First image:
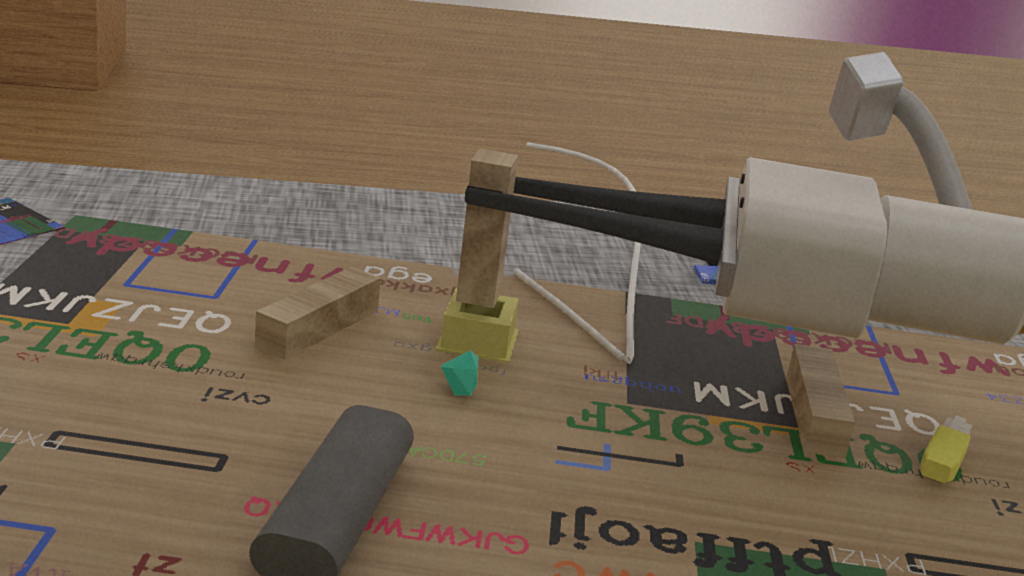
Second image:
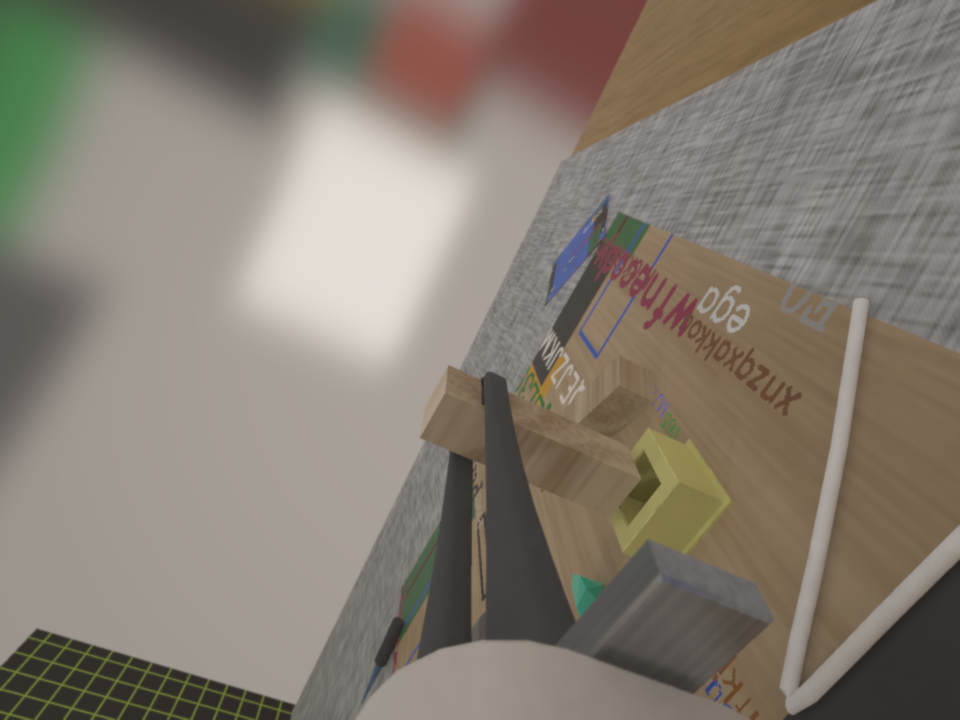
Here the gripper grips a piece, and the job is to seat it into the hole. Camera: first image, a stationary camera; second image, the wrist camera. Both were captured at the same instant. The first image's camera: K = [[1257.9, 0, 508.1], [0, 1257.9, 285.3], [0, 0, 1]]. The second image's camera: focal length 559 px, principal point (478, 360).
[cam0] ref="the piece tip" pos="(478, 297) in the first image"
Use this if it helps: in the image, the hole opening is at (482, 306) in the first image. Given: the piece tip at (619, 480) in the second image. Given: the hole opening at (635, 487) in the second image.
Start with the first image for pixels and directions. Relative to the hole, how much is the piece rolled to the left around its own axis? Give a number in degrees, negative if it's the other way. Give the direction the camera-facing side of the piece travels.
3
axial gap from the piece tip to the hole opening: 5.3 mm
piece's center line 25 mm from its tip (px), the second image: (558, 454)
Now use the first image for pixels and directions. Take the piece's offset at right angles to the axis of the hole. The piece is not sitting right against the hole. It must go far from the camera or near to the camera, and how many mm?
Far from the camera, by 1.2 mm.
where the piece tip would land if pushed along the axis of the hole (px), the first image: (477, 306)
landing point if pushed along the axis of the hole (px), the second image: (631, 486)
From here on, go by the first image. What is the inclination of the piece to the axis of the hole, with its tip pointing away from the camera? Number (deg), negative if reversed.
0
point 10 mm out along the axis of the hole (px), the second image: (611, 476)
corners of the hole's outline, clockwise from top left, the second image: (642, 450), (659, 483), (627, 525), (613, 490)
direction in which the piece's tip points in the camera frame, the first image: [-0.12, 0.90, 0.41]
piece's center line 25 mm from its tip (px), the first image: (483, 250)
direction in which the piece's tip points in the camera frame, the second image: [0.89, 0.41, 0.21]
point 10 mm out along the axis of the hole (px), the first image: (484, 287)
